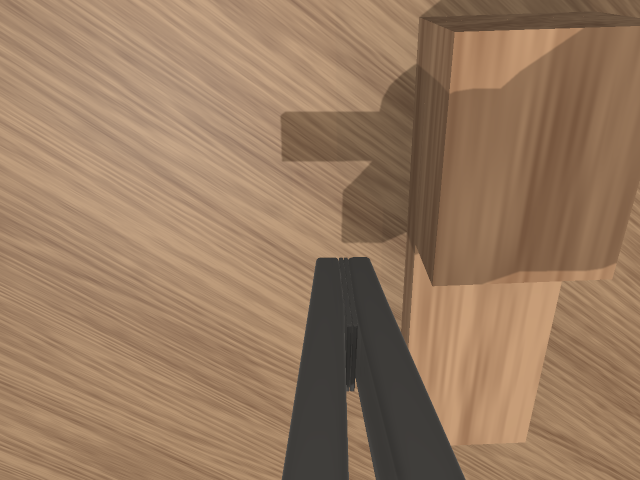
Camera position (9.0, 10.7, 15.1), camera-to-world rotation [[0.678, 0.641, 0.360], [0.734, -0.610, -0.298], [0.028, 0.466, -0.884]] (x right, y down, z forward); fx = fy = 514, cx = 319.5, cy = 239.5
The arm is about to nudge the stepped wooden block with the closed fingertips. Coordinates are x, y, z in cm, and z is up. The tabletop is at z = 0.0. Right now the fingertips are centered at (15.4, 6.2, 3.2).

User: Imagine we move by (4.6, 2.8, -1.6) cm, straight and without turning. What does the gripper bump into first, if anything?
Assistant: The stepped wooden block

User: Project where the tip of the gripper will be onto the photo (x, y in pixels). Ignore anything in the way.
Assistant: (500, 295)

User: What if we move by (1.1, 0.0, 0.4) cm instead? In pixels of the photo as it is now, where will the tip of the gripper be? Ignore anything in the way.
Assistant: (369, 319)

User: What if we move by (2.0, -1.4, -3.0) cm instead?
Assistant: (344, 296)
